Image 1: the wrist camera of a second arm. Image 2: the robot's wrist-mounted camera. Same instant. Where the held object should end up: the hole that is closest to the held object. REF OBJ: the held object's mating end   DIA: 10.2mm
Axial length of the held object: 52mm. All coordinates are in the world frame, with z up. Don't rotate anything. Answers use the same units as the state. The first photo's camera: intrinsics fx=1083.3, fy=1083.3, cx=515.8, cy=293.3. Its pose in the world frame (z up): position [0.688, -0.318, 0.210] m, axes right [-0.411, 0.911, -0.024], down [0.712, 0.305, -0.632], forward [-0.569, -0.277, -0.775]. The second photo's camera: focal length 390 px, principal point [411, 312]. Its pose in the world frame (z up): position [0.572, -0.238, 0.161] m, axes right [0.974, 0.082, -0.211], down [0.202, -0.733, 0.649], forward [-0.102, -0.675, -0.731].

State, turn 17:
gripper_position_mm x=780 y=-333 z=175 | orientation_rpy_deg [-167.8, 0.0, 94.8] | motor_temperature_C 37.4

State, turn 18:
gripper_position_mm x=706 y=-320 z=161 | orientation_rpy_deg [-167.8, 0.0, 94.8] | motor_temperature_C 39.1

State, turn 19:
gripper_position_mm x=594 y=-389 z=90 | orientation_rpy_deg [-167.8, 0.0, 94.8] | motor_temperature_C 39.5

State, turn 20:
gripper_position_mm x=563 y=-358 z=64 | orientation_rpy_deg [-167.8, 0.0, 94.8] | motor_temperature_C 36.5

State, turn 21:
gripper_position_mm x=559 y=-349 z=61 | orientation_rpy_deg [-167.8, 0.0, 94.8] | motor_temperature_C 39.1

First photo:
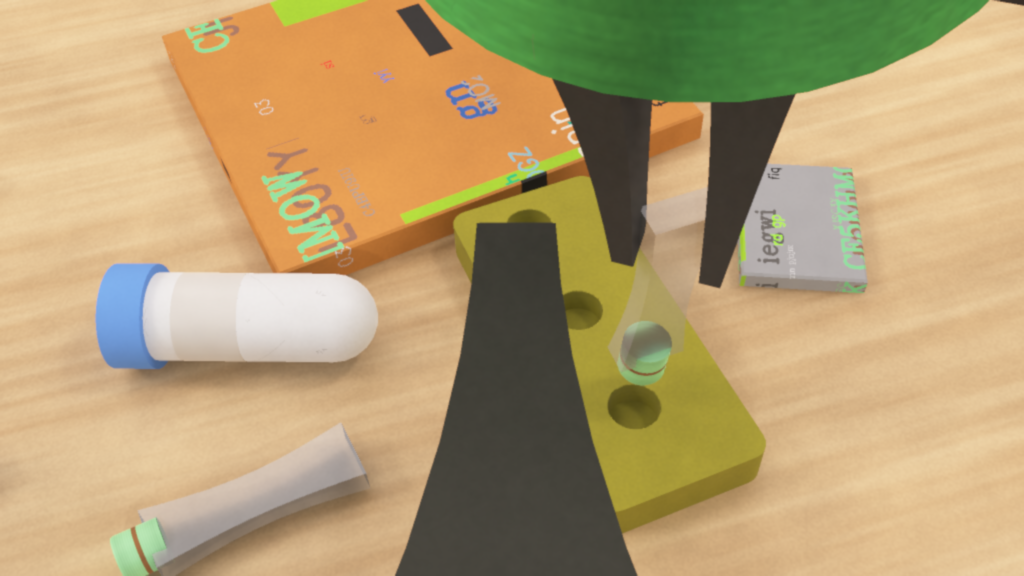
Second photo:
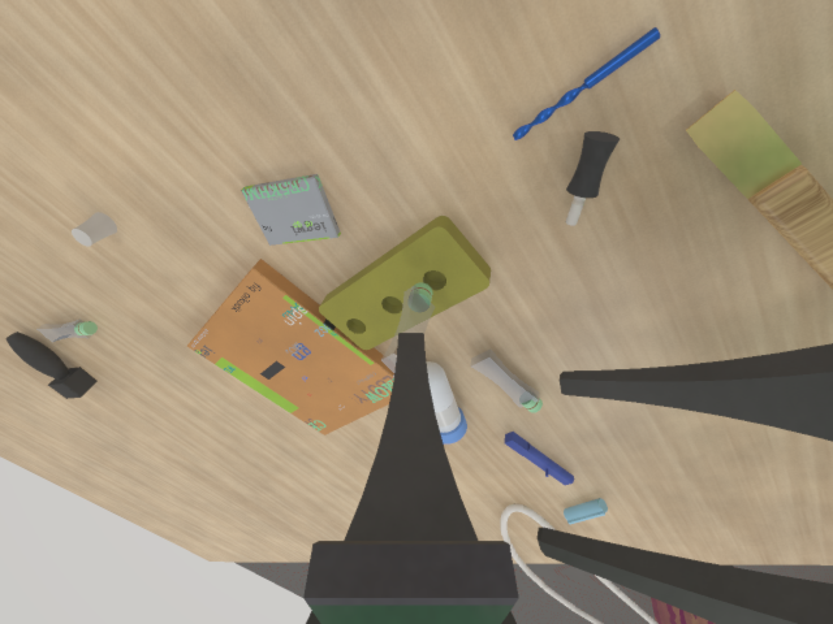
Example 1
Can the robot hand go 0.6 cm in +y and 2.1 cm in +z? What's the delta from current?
x=0 y=6 z=21
